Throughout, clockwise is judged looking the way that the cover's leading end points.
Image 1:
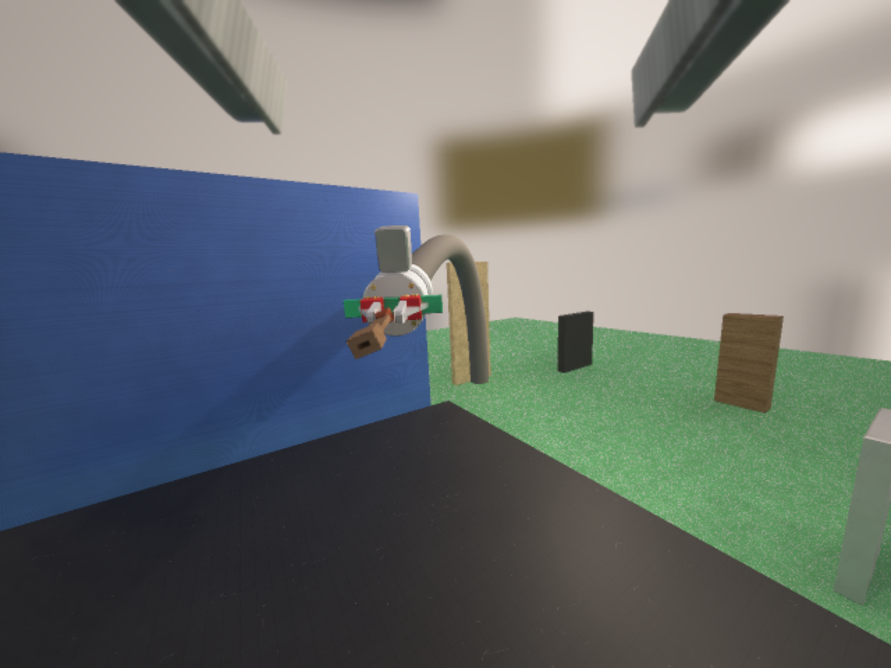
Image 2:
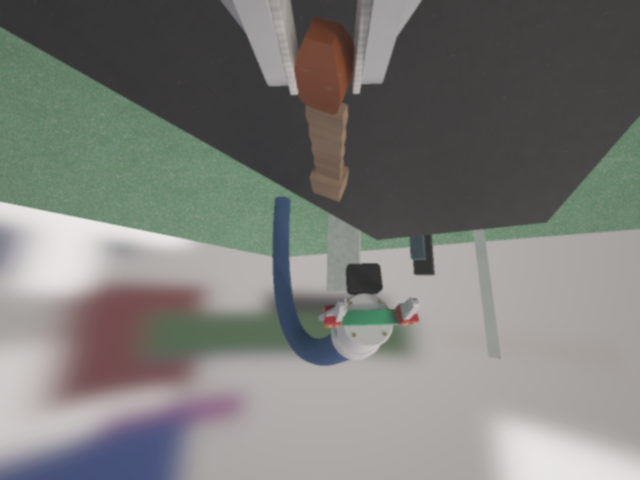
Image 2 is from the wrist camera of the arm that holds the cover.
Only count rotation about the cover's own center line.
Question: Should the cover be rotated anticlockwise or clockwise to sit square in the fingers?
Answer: anticlockwise

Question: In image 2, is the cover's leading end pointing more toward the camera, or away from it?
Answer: away
